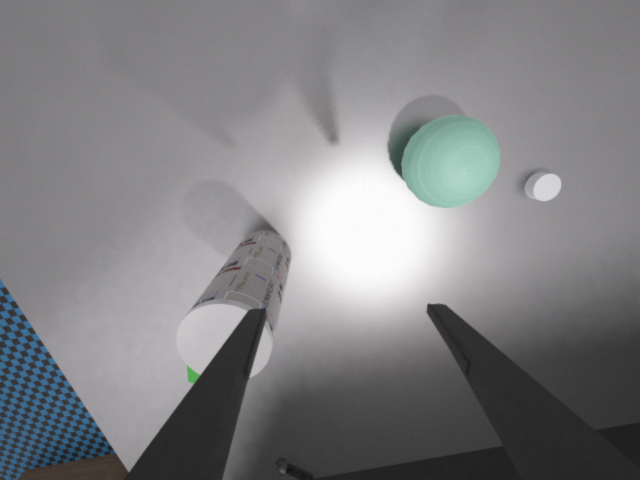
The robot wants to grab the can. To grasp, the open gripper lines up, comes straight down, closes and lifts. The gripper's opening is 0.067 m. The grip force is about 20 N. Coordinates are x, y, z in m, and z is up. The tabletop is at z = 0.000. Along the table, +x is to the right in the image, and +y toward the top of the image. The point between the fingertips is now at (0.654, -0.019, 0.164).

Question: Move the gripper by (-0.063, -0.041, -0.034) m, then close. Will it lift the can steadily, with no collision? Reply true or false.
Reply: true
